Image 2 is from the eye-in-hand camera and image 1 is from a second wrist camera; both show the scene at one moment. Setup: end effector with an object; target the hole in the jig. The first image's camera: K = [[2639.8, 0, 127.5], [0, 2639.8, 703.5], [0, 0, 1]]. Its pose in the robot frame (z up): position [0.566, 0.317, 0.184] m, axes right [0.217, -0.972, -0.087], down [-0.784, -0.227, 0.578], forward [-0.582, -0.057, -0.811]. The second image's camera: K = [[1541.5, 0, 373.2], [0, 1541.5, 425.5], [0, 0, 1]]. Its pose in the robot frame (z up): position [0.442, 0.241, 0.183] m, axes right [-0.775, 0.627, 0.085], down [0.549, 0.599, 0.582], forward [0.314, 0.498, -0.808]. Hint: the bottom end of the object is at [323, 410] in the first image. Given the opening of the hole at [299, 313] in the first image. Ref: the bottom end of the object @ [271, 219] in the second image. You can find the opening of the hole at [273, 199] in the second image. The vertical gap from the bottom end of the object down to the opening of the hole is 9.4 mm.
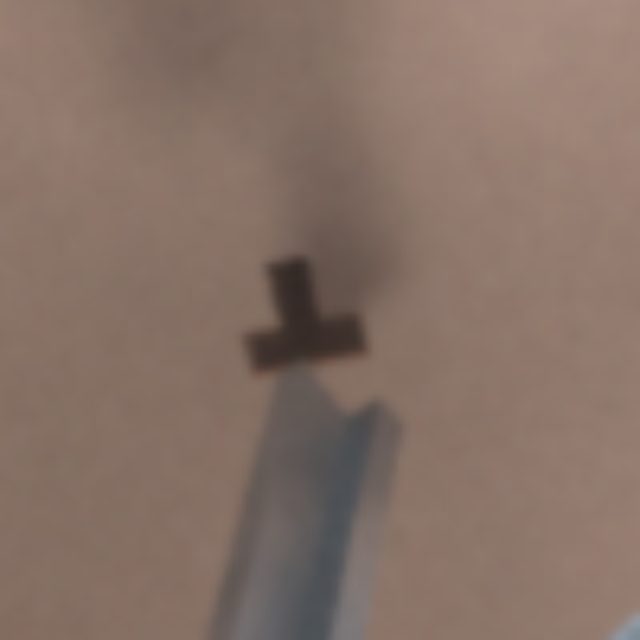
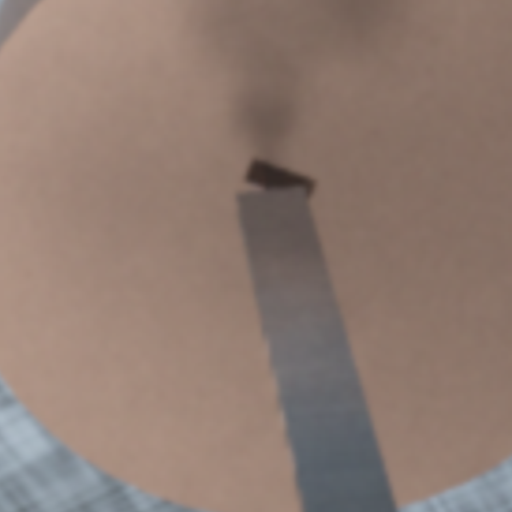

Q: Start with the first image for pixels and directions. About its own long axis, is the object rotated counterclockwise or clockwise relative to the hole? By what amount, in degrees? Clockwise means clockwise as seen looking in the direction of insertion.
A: Counterclockwise, 24 degrees
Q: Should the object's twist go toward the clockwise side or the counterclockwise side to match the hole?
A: clockwise
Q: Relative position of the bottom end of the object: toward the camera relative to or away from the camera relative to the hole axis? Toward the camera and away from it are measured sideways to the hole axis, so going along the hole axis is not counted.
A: Away
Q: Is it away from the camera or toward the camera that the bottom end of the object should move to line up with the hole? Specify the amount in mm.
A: Toward, 1.7 mm
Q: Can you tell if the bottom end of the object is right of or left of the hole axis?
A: Right
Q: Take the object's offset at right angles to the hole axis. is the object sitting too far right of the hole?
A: yes
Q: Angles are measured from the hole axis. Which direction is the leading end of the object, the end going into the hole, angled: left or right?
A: right
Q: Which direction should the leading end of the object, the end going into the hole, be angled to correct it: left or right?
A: left
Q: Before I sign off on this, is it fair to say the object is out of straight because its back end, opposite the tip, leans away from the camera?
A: Yes
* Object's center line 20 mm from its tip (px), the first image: [280, 595]
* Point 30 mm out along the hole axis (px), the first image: [280, 566]
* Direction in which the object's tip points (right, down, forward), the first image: [0.18, -0.59, 0.78]
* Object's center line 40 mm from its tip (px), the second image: [330, 460]
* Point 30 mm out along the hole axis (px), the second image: [283, 348]
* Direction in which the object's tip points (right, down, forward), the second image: [-0.17, -0.60, 0.78]
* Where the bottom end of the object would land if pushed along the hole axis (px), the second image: [268, 178]
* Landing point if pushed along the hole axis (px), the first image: [327, 339]
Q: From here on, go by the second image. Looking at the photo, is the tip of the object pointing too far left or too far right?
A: It's pointing too far left.
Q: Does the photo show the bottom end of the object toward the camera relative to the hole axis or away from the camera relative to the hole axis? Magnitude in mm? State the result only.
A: Toward, 2.6 mm
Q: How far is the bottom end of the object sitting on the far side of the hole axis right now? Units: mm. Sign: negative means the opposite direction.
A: -2.6
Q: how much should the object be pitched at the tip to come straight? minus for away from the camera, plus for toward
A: -2°
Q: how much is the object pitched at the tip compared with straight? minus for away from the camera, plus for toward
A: +2°
